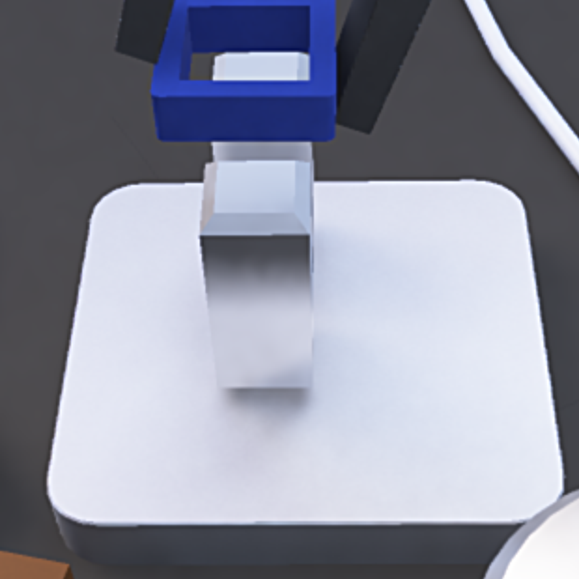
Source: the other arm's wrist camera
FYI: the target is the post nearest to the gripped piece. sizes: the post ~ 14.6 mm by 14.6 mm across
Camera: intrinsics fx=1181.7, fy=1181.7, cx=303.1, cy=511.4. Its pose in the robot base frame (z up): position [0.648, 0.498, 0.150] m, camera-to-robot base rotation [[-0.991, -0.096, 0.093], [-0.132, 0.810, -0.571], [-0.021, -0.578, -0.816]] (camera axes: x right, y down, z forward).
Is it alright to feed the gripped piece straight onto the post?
Yes. It's lined up and straight, so slide it straight on.
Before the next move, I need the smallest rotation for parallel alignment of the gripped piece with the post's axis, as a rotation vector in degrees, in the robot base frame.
[0, 1, 0]
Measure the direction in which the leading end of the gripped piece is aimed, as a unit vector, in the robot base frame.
[0.01, 0.00, -1.00]
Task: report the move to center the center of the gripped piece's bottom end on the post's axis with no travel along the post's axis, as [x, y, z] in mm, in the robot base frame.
[0.0, 0.0, 0.0]
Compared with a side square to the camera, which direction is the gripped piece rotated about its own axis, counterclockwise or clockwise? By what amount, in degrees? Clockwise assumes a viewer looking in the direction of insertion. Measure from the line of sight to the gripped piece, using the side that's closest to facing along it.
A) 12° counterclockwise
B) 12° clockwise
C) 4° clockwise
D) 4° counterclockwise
C
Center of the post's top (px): (255, 186)
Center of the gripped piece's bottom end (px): (249, 88)
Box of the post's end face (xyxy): [213, 160, 295, 213]
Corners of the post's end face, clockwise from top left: (217, 161), (295, 160), (294, 212), (213, 213)
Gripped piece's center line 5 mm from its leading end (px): (247, 52)
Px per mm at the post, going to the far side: 4.9
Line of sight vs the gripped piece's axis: 55°
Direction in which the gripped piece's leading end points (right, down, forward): [0.01, 0.58, 0.82]
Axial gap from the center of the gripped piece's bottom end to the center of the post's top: 15.1 mm
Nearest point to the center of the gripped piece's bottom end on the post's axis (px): (248, 88)
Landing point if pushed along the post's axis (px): (255, 186)
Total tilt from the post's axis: 1°
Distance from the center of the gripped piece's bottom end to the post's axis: 0.0 mm
